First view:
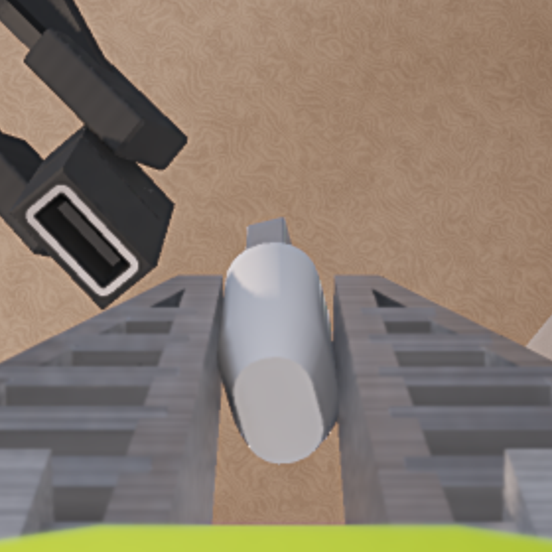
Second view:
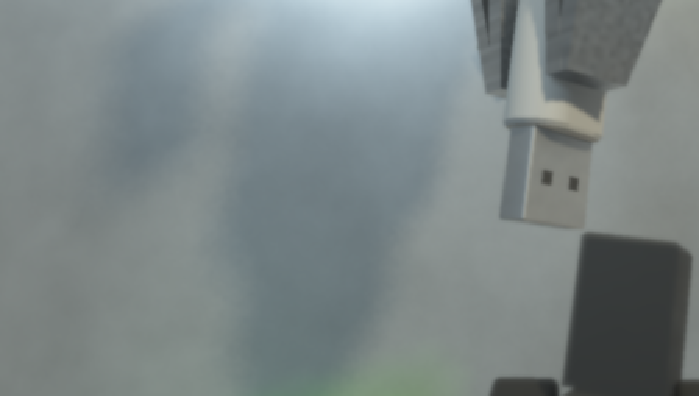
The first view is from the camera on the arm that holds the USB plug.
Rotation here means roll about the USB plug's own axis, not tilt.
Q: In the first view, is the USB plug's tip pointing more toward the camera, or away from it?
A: away

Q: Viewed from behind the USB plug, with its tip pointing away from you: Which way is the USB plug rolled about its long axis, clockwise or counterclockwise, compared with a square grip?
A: counterclockwise

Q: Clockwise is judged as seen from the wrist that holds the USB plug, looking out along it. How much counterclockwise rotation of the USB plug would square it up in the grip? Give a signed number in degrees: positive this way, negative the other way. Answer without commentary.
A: -15
